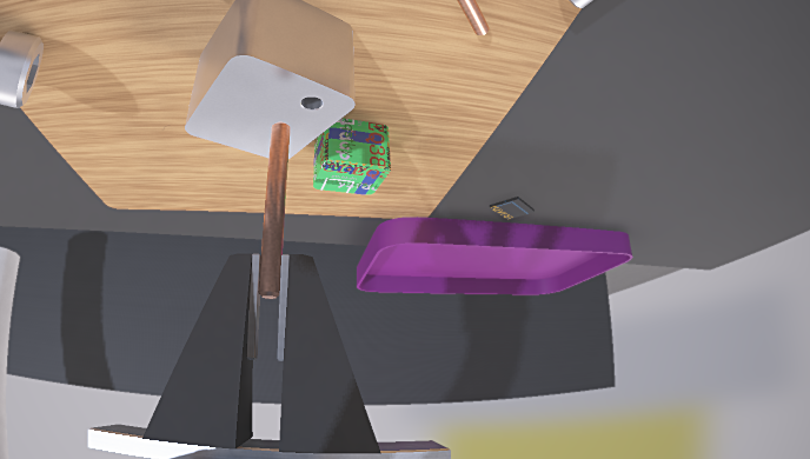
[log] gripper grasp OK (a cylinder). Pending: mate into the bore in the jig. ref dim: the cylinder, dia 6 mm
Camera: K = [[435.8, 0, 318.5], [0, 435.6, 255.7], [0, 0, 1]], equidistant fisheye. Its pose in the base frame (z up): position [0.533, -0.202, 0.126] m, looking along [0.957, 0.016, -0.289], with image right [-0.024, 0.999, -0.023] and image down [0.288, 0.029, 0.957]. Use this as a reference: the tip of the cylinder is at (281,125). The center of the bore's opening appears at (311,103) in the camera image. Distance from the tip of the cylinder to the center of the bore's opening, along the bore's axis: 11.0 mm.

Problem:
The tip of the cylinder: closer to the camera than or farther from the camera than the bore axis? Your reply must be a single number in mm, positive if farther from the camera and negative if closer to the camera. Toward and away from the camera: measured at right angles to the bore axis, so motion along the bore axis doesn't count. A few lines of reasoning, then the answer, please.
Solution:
Leading end at (281,125), bore at (311,103)
Gap along the axis ≈ 11.0 mm
Pushed straight in, it lands at (283,98)
Its miss has a component of 3.9 px closer to the camera
Scale that way ≈ 1.77 px/mm
Offset = 3.9 / 1.77 = 2.2 mm
So: -2.2
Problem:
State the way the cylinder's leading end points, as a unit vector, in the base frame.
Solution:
[0.00, 0.01, -1.00]
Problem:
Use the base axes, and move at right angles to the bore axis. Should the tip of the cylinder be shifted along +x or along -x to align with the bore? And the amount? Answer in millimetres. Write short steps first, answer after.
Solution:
Move right ≈ 9.6 mm, along [0.05, 1.00, 0.00]
Move farther from the camera ≈ 2.2 mm, along [1.00, -0.05, 0.00]
x: 9.6 × 0.05 + 2.2 × 1.0 = 2.7 mm
So: +x, 2.7 mm
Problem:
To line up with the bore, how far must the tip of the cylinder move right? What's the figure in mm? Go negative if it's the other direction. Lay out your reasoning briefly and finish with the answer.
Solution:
Leading end at (281,125), bore at (311,103)
Gap along the axis ≈ 11.0 mm
Pushed straight in, it lands at (283,98)
Its miss has a component of 28.8 px left
Scale that way ≈ 3.0 px/mm
Offset = 28.8 / 3.0 = 9.6 mm
So: 9.6
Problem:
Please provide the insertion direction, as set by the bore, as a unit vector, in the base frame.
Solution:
[0.00, 0.00, -1.00]
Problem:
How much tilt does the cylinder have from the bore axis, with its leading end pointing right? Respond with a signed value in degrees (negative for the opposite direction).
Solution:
0
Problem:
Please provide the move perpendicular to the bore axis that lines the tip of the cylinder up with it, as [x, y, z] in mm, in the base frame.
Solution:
[2.7, 9.5, 0.0]
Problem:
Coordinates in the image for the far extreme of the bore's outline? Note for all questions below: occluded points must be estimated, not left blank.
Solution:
(311,110)
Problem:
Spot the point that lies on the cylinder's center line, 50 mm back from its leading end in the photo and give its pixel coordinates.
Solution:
(270,278)
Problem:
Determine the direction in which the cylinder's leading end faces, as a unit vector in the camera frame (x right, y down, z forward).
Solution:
[0.03, -0.96, 0.29]
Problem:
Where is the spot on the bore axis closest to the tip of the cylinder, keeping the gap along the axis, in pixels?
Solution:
(310,130)
